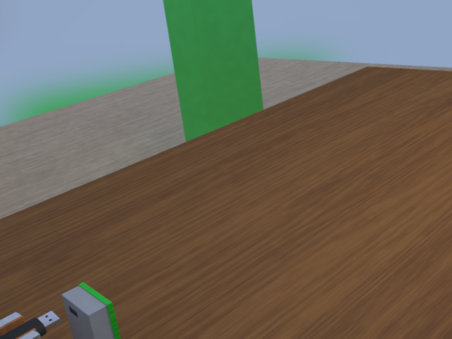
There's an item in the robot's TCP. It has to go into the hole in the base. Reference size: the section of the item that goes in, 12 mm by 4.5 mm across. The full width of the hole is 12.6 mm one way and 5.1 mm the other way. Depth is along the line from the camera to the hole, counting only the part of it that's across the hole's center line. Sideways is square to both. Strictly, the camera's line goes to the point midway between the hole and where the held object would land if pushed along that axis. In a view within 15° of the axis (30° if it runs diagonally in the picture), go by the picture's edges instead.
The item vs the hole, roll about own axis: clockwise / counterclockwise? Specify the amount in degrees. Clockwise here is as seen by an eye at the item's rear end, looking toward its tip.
Unclear from this view: somewhere between 12° clockwise and 16° counterclockwise. I'd look again from closer, or from another side.
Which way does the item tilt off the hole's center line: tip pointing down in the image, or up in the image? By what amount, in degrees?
up, 2°
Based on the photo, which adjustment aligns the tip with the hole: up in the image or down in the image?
down
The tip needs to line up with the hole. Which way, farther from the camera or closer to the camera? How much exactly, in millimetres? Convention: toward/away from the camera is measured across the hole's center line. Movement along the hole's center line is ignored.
Unclear from this view: somewhere between 12 mm closer and 2 mm closer. I'd look again from closer, or from another side.
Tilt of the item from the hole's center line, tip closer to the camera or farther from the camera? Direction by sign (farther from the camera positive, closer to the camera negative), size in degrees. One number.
+1
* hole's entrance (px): (73, 311)
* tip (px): (56, 316)
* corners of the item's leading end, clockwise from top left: (51, 310), (60, 318), (61, 323), (52, 315)
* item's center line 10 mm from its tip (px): (43, 323)
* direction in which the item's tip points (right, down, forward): [0.72, -0.35, 0.60]
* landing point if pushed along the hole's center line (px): (70, 309)
